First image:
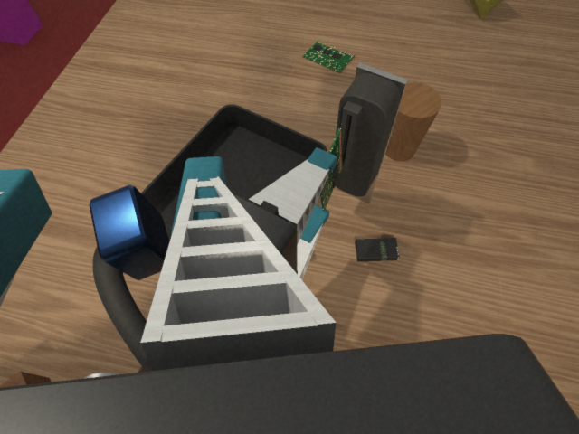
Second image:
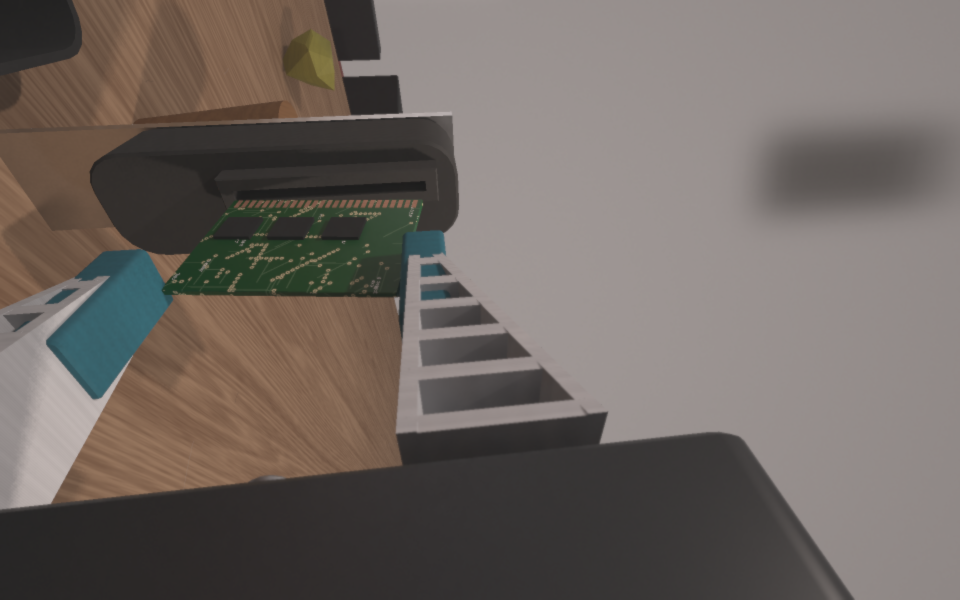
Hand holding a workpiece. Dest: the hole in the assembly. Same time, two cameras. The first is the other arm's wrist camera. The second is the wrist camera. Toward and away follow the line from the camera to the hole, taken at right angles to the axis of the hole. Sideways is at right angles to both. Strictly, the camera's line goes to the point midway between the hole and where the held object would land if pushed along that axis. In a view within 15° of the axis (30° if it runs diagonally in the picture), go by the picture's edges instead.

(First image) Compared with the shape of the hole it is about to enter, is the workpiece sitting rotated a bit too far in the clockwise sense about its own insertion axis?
No
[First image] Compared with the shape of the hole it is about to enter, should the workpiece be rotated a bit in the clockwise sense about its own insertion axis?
Yes
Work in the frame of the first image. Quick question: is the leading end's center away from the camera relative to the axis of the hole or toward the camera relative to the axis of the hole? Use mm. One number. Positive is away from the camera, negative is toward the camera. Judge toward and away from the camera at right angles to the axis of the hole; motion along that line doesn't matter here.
-0.2
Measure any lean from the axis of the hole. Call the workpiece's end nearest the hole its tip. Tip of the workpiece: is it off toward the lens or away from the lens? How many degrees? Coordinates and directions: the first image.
Toward the lens, 8°
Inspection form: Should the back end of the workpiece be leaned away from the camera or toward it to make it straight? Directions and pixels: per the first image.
The back end should be leaned 8° toward the camera.
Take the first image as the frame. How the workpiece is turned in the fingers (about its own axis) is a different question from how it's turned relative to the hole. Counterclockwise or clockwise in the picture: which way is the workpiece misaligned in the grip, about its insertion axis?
counterclockwise
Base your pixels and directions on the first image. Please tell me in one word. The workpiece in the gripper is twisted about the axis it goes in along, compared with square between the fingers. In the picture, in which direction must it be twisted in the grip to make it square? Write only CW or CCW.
CW
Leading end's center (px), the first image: [340, 150]
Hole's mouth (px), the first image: [345, 143]
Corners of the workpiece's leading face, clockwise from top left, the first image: [338, 128], [341, 129], [341, 168], [339, 168]
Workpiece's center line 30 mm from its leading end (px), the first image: [325, 187]
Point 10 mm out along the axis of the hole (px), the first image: [338, 153]
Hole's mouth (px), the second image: [331, 191]
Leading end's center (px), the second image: [328, 202]
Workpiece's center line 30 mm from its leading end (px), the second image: [288, 273]
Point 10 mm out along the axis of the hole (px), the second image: [326, 206]
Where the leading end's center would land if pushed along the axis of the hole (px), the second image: [332, 190]
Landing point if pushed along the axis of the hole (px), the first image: [345, 143]
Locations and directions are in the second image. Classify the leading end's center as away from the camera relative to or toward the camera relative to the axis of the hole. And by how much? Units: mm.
Toward, 0.2 mm
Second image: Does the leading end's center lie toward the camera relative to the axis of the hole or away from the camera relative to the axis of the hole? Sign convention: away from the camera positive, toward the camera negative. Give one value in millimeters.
-0.2
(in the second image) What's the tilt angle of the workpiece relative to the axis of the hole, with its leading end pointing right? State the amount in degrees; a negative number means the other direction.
5
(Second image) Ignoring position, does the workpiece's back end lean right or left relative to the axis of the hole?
Left
